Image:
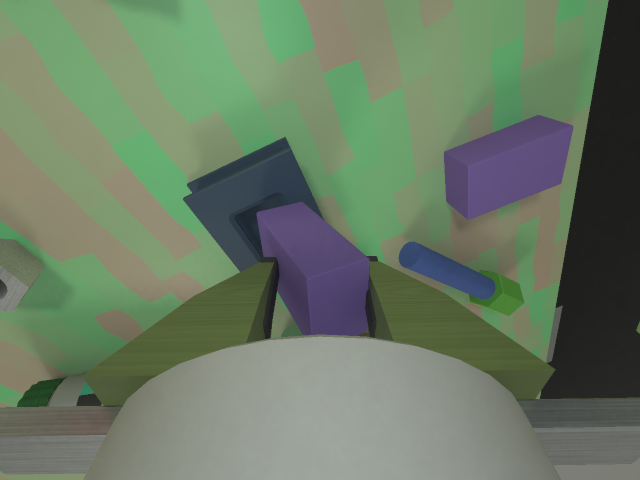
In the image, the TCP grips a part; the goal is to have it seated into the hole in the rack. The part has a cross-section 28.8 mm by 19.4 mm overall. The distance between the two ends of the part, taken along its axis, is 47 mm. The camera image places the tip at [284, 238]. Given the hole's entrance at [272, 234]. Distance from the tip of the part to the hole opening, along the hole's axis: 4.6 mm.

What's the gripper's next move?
Tilt the part's tail end 14 deg left and 5 deg away from the camera, pivoting on its tip. Turn it 21 deg counterclockwise, as seen from its tail end. Shift the part 4.2 mm left. Then guide it straight in.
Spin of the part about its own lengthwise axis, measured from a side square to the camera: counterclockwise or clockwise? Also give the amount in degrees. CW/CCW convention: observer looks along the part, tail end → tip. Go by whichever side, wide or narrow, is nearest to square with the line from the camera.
Clockwise, 27 deg
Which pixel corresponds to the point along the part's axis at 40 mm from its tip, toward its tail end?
[329, 294]
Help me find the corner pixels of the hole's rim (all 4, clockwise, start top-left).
[232, 217], [279, 196], [307, 248], [267, 267]
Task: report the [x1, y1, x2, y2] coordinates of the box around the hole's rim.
[232, 196, 307, 267]
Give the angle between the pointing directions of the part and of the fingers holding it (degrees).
26 deg
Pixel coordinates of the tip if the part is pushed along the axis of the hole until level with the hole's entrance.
[282, 232]
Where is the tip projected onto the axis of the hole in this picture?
[273, 240]
